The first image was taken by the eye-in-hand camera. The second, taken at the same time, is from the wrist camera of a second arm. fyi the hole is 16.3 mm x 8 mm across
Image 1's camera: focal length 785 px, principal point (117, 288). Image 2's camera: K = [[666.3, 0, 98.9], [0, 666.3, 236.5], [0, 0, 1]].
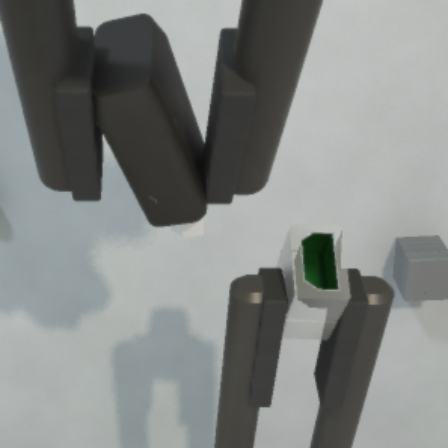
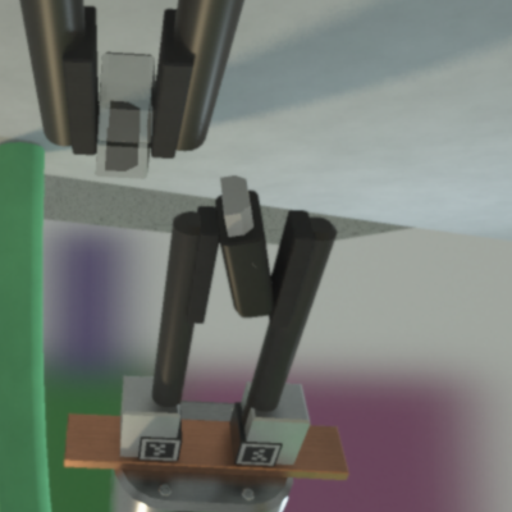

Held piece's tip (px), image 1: (187, 208)
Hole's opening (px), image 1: (319, 260)
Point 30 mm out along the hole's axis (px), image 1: (350, 187)
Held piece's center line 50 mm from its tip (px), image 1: (123, 56)
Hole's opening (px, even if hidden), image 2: (122, 149)
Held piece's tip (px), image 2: (235, 193)
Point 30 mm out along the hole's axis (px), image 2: (115, 222)
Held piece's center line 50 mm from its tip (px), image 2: (252, 294)
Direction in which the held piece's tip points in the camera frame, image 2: [-0.27, -0.65, -0.71]
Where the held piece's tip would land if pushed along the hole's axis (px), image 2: (246, 150)
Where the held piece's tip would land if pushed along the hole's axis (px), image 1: (182, 247)
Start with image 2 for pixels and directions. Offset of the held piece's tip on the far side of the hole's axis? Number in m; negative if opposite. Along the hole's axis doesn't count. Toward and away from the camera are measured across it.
0.0077
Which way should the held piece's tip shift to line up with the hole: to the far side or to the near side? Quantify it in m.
Near side, 0.0077 m
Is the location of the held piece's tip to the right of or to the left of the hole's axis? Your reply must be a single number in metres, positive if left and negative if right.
-0.0331
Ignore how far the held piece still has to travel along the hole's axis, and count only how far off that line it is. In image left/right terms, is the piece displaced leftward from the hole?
No
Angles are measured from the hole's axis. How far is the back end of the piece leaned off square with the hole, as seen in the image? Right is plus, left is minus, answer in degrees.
17.7°
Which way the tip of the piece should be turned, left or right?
It should be turned to the right.
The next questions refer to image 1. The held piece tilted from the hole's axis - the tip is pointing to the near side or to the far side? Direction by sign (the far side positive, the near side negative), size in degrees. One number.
6.1
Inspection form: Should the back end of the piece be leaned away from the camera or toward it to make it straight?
The back end should be leaned 6.1° away from the camera.
